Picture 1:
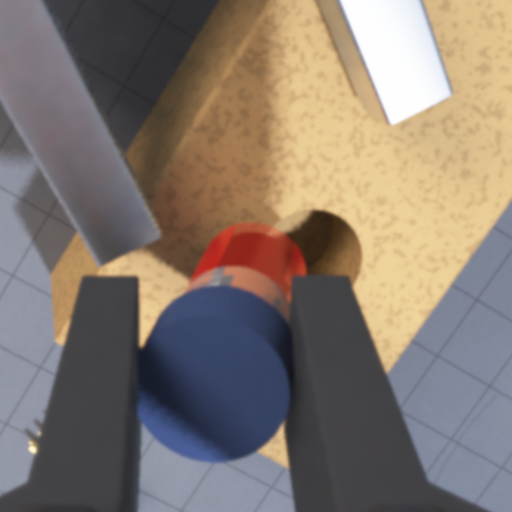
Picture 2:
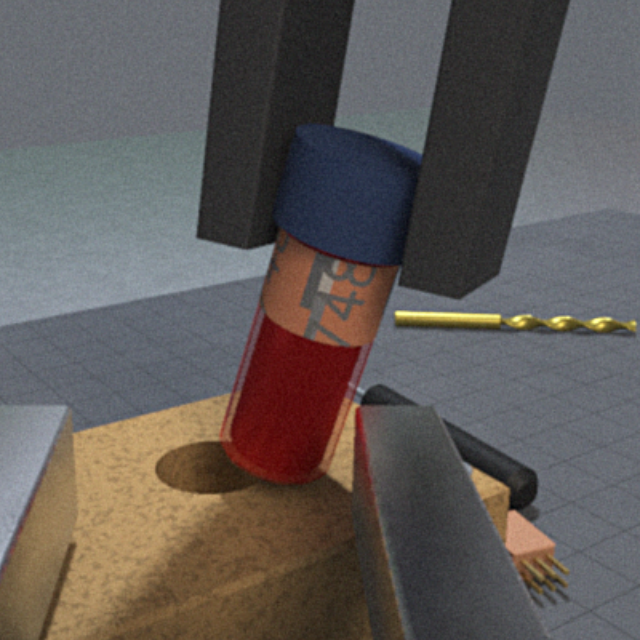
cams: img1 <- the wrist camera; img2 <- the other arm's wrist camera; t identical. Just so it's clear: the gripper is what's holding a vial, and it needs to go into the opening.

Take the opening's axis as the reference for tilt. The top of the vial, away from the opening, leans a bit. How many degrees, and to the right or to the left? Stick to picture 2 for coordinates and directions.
15.8° to the right

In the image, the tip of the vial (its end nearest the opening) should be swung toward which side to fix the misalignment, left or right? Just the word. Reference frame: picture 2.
right

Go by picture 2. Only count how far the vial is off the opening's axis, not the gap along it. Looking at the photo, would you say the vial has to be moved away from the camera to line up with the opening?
Yes

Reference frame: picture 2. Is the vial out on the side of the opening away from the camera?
No

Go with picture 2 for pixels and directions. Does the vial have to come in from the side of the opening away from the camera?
No

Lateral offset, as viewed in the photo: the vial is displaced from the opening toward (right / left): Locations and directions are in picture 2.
Right

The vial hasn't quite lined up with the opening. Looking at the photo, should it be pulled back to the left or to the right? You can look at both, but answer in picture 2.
It should be pulled back to the left.

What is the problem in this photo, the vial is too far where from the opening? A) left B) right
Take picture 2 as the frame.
B

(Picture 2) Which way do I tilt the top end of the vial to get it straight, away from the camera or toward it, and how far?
Away from the camera, 6.0 degrees

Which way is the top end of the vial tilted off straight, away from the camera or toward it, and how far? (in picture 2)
Toward the camera, 6.0 degrees

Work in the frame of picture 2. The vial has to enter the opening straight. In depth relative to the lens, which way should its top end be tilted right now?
Away from the lens
